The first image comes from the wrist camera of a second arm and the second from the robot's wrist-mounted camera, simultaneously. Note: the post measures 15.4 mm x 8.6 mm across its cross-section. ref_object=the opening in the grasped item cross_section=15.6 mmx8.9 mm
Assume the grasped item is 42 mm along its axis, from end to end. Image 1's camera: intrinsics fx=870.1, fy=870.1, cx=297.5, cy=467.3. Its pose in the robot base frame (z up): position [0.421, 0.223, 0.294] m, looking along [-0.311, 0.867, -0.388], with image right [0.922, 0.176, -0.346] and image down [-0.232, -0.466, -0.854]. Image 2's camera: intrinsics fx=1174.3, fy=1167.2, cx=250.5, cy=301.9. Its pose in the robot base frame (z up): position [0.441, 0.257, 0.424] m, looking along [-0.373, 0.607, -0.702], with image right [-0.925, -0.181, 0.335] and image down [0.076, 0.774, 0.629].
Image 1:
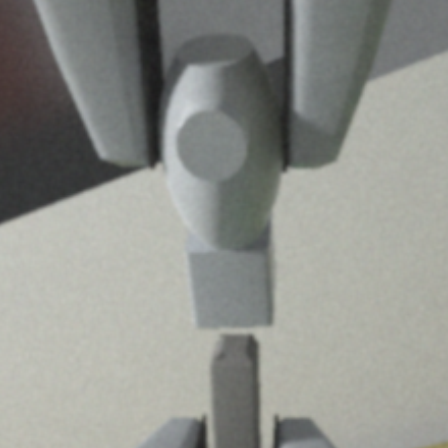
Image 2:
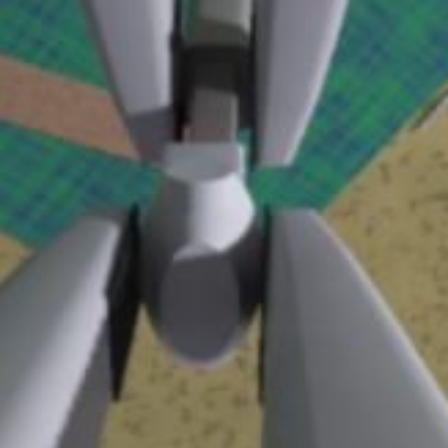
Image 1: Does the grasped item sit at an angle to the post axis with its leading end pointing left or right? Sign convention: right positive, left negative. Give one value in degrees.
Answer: 3

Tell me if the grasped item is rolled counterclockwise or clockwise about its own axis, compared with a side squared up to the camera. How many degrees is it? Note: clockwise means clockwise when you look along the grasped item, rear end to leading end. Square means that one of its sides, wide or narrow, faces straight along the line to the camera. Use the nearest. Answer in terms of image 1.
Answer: clockwise, 6°

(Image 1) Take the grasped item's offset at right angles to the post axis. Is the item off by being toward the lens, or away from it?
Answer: Toward the lens, 4 mm.

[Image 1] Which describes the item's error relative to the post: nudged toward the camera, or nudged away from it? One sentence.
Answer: It's nudged toward the camera.

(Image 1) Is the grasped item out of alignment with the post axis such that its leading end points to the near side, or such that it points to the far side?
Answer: far side

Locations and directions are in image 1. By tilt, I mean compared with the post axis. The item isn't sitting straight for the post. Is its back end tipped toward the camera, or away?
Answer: Toward

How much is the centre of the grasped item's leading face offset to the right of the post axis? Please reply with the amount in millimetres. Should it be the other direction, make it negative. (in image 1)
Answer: 1

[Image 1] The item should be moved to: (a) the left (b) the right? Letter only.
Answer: a
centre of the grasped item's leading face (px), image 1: (236, 299)
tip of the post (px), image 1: (234, 343)
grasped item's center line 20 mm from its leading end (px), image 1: (227, 192)
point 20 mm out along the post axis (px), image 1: (231, 235)
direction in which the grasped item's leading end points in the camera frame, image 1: [0.03, 0.77, 0.63]
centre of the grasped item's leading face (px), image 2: (203, 197)
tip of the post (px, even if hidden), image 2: (210, 185)
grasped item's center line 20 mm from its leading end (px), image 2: (202, 242)
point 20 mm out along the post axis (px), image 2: (206, 251)
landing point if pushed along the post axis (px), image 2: (205, 168)
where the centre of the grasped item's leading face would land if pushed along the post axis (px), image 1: (238, 349)
